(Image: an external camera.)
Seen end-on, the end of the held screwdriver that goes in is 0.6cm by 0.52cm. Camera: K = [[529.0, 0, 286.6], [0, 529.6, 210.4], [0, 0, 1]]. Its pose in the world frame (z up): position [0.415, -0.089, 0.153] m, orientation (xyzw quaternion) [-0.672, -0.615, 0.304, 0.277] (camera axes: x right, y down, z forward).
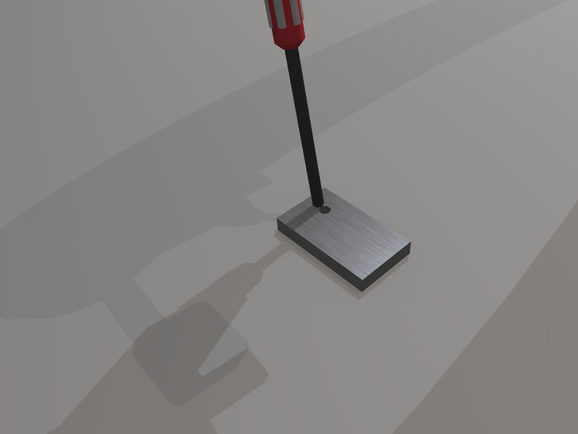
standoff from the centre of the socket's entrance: 0.6 mm
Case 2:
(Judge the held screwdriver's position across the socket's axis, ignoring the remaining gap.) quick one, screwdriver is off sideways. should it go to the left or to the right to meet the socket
to the right
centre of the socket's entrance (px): (324, 209)
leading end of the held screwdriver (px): (318, 204)
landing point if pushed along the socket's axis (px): (318, 205)
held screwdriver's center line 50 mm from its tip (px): (302, 114)
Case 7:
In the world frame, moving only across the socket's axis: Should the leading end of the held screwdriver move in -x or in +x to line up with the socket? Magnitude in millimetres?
+x, 3.5 mm
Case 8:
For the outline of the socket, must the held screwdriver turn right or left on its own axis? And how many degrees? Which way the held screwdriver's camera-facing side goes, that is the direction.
Hard to tell from this view: probably between 15 degrees left and 15 degrees right. I'd look again from closer, or from another side.
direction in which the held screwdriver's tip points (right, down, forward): [0.18, 0.83, 0.53]
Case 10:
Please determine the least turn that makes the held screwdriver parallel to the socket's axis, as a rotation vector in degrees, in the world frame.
[-6, 9, 0]
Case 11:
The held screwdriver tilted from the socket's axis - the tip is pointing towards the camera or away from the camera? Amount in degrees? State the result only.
towards, 9 degrees
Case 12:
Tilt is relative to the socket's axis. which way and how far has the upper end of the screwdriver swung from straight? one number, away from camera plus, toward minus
+9°
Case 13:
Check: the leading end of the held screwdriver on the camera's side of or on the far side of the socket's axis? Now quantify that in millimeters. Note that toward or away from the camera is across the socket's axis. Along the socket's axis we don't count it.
far side, 3.3 mm
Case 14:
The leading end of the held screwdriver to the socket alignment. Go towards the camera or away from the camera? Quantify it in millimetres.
towards, 3.3 mm
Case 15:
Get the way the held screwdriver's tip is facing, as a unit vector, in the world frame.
[0.16, 0.10, -0.98]
